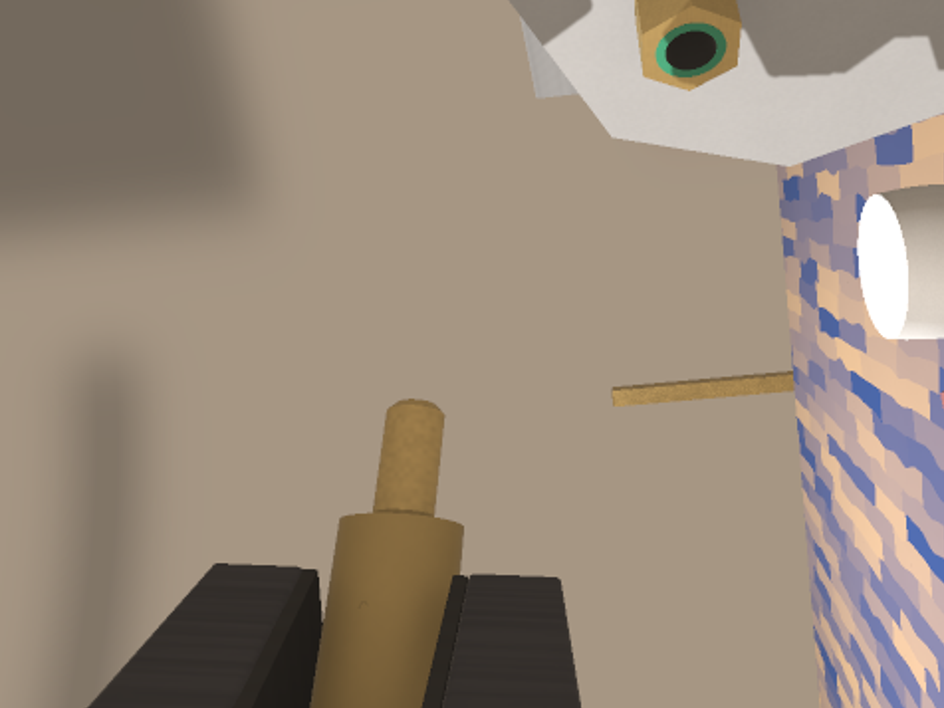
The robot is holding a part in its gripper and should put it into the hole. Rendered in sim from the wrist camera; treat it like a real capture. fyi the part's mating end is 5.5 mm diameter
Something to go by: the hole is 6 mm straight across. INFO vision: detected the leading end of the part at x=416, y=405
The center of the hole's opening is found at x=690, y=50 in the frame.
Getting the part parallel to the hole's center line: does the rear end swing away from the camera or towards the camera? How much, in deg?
Towards, 5°

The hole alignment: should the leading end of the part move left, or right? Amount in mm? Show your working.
Leading end at x=416, y=405, hole at x=690, y=50
Gap along the axis ≈ 40.2 mm
Pushed straight in, it lands at x=433, y=97
Its miss has a component of 259.8 px left
Scale that way ≈ 8.37 px/mm
Offset = 259.8 / 8.37 = 31.0 mm
=> Right, 31.0 mm

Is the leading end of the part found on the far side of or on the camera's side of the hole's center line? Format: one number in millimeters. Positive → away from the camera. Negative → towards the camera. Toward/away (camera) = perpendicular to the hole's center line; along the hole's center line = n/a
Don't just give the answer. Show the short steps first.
Leading end at x=416, y=405, hole at x=690, y=50
Gap along the axis ≈ 40.2 mm
Pushed straight in, it lands at x=433, y=97
Its miss has a component of 30.1 px away from the camera
Scale that way ≈ 6.24 px/mm
Offset = 30.1 / 6.24 = 4.8 mm
=> 4.8

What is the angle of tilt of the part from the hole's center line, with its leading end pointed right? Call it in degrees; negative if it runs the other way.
5

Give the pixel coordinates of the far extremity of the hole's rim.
x=688, y=70

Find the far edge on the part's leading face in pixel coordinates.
x=420, y=411

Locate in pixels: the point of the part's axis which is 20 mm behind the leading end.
x=389, y=634

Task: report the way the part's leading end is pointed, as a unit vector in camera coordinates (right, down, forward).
[0.03, -0.89, 0.45]

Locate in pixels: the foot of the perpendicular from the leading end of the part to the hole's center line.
x=749, y=363
